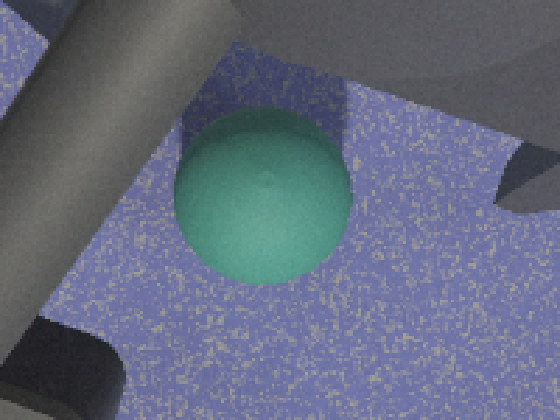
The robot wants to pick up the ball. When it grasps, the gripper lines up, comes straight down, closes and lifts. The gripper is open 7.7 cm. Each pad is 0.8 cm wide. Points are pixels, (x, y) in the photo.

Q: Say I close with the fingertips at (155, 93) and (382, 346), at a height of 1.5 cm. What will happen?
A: It's held firmly, and lifts cleanly.
